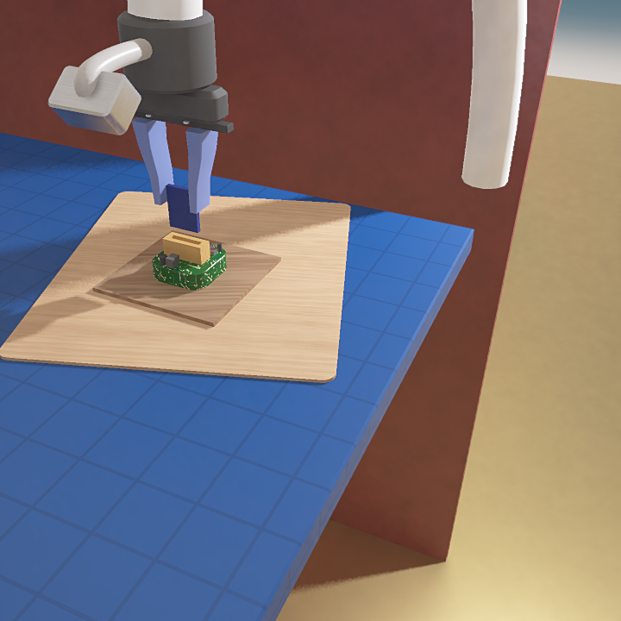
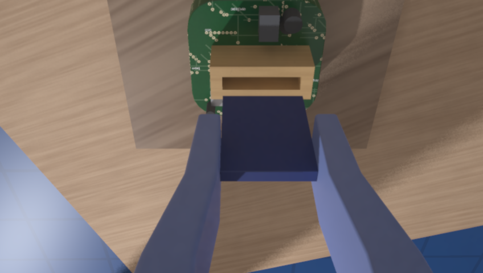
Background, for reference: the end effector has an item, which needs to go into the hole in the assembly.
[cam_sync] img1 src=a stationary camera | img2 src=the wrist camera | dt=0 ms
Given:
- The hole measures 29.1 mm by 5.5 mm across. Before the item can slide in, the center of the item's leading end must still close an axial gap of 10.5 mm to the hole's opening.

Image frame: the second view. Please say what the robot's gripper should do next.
It's lined up and straight, so slide it straight in.
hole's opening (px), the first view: (185, 239)
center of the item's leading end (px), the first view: (185, 228)
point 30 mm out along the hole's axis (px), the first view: (182, 207)
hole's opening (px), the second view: (261, 83)
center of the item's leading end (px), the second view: (262, 100)
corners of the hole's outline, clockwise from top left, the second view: (222, 77), (301, 77), (300, 89), (222, 89)
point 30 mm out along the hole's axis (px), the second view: (265, 135)
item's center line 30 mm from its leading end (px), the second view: (267, 158)
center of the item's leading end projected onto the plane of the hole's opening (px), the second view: (261, 84)
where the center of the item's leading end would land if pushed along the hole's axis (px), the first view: (186, 239)
